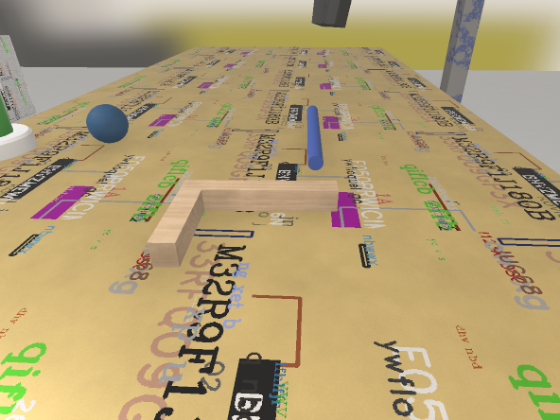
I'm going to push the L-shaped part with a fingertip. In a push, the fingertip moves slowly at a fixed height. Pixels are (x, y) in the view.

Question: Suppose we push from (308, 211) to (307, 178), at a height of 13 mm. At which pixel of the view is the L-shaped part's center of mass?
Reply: (233, 205)

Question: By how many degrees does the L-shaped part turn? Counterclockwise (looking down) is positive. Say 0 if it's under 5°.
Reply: 29
